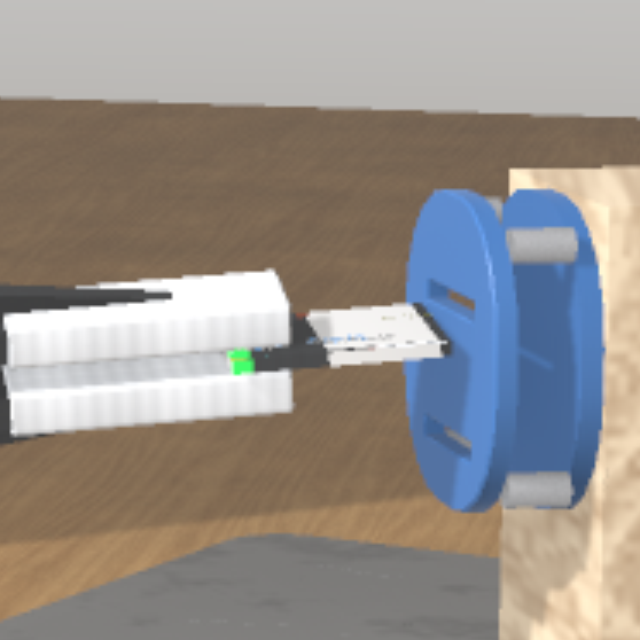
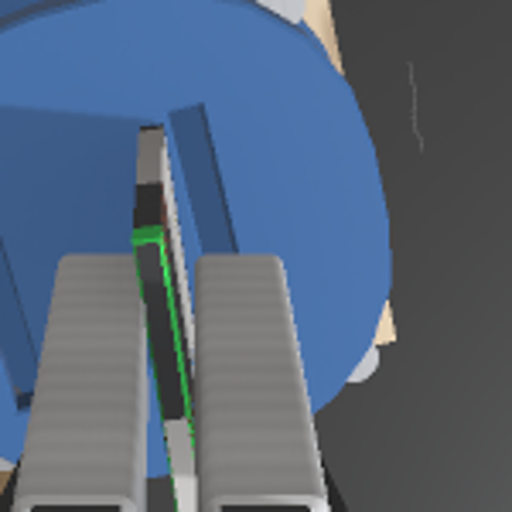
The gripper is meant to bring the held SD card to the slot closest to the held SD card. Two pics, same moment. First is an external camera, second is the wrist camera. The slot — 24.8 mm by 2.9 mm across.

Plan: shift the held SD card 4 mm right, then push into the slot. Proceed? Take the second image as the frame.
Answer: No. Swing the held SD card's rear end 4° right and 6° away from the camera, pivoting on its leading end. Roll it 5° counterclockwise, as seen from its rear end. Then make that move, and guide it straight in.
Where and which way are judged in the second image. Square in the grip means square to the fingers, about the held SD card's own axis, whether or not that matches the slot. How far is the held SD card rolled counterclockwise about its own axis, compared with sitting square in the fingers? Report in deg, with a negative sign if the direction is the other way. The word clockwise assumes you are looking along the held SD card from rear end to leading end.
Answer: 8
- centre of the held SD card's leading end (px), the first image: (437, 328)
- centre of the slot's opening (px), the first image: (449, 300)
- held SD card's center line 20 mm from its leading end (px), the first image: (302, 340)
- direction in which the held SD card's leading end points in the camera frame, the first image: [0.98, -0.06, 0.16]
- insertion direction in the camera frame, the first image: [0.97, 0.01, 0.26]
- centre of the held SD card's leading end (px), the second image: (171, 253)
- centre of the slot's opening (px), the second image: (214, 235)
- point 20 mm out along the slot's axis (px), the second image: (245, 332)
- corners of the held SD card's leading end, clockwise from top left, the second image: (139, 126), (163, 123), (202, 375), (179, 378)
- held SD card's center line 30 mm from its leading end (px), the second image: (171, 386)
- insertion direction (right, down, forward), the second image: [-0.10, -0.38, 0.92]
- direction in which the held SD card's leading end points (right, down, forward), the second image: [0.00, -0.31, 0.95]
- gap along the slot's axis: 2 mm
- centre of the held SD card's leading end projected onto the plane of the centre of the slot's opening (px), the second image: (169, 246)
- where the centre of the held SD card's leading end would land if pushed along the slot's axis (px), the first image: (448, 328)
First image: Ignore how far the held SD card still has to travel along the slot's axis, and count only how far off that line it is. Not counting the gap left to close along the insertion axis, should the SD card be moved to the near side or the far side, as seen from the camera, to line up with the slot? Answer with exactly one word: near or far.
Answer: near
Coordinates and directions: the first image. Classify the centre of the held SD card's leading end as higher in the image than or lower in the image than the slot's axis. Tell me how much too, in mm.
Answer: lower, 4 mm
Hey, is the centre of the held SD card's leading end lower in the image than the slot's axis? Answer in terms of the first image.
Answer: yes
